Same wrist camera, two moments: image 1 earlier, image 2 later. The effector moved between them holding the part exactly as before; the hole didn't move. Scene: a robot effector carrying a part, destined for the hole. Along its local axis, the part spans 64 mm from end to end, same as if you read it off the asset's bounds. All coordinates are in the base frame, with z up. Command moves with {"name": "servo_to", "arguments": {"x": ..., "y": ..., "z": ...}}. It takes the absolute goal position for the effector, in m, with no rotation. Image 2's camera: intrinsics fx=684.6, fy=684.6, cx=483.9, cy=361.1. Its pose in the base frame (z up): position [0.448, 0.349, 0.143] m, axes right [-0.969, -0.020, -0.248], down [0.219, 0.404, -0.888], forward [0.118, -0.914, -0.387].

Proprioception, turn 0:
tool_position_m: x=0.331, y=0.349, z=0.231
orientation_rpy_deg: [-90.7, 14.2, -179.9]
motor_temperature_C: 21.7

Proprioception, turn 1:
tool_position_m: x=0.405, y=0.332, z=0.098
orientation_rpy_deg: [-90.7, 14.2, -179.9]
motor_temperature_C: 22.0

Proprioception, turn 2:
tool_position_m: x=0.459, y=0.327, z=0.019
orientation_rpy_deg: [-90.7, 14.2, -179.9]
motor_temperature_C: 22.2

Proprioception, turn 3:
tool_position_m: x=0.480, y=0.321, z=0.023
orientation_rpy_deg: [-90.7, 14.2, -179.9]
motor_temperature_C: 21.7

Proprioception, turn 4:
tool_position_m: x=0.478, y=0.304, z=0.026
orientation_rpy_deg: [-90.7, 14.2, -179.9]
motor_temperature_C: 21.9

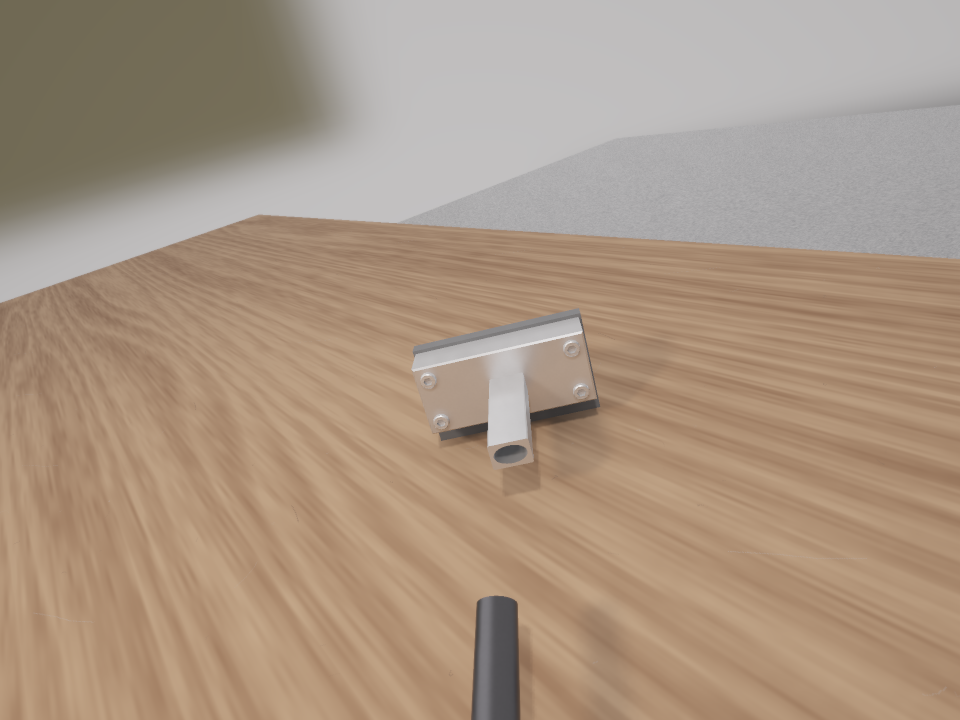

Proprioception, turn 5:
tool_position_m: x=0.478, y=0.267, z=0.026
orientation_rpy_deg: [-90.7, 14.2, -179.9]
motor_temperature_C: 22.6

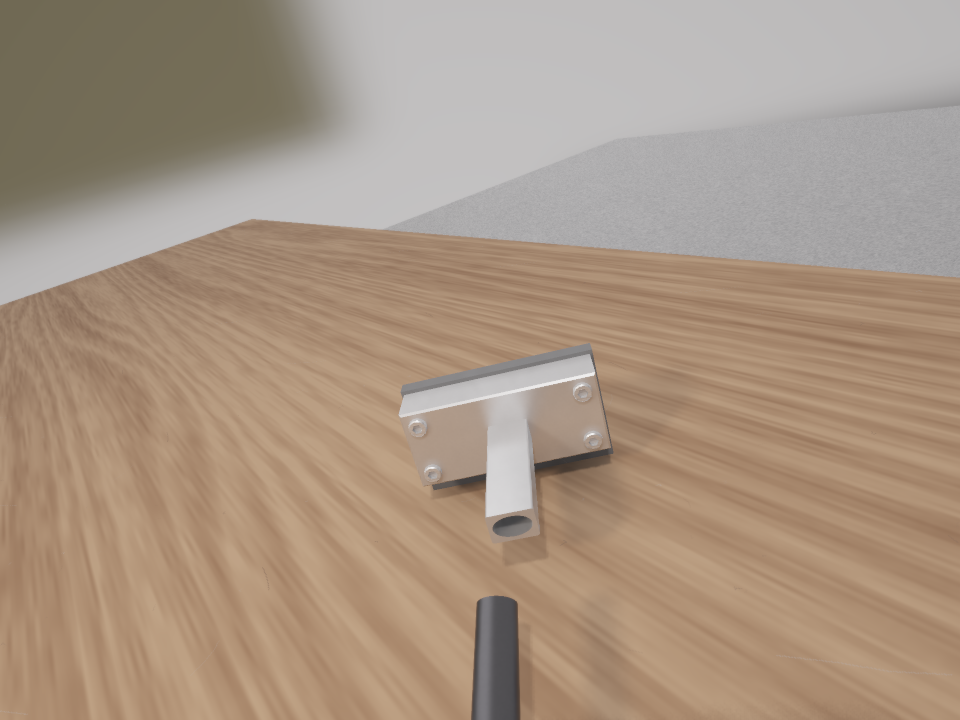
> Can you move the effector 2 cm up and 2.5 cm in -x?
{"name": "servo_to", "arguments": {"x": 0.453, "y": 0.267, "z": 0.046}}
